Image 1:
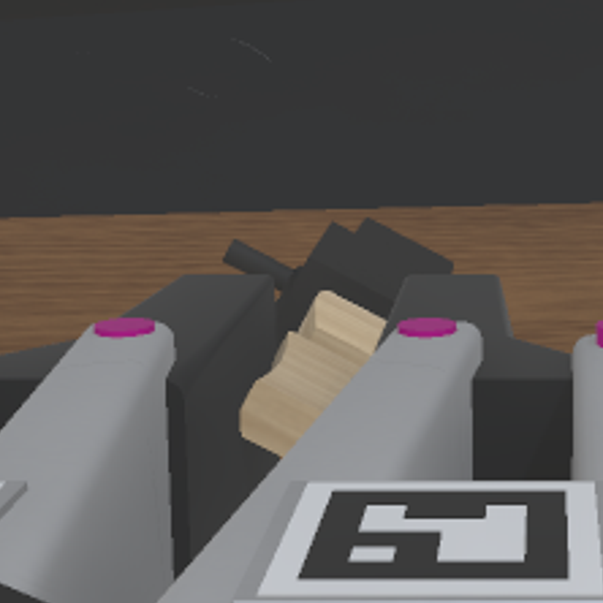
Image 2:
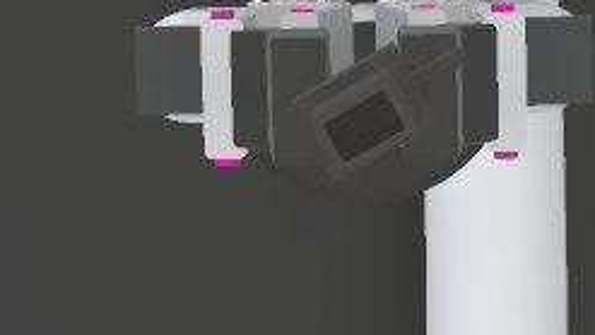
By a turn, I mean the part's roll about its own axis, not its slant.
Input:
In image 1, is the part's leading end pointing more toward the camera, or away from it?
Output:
Away
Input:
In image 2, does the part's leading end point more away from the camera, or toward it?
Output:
Toward
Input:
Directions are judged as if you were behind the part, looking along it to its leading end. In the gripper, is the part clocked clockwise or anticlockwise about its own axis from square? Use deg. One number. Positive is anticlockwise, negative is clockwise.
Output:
-28
